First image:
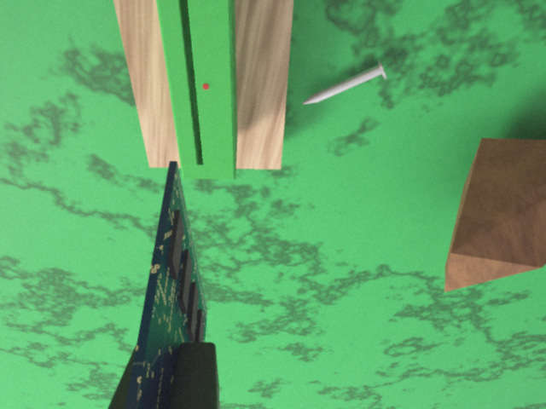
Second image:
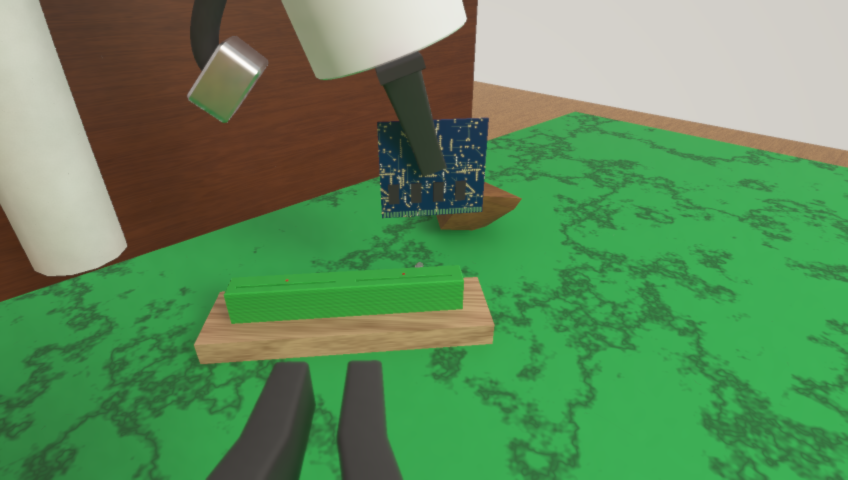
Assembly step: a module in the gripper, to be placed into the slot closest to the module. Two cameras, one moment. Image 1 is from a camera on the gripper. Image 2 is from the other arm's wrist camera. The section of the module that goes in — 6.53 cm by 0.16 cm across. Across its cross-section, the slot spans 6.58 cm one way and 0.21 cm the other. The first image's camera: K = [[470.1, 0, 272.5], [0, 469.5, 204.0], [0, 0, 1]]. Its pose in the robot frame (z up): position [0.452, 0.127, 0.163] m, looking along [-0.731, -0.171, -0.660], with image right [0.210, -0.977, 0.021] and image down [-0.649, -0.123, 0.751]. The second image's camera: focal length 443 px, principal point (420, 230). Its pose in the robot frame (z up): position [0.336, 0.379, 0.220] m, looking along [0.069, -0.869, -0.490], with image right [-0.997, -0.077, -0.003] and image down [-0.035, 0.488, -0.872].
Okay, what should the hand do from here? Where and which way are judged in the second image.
Twist the module 2° clockwise, as seen from its rear end. Move the module 19 mm to the left and 4 mm toward the viewer. Then push it straight in.
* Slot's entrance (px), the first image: (192, 85)
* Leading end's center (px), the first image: (192, 249)
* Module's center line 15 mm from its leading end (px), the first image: (186, 299)
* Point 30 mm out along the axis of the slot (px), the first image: (181, 153)
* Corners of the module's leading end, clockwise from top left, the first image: (170, 164), (177, 164), (207, 307), (202, 307)
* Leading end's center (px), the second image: (432, 214)
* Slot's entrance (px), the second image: (403, 277)
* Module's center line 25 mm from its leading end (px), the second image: (432, 178)
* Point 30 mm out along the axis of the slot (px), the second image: (403, 240)
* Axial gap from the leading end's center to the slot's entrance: 46 mm
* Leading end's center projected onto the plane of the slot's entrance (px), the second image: (431, 273)
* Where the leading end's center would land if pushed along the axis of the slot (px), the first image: (205, 136)
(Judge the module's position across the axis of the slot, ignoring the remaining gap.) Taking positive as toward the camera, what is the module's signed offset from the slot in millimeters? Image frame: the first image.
-19 mm
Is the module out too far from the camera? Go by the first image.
Yes
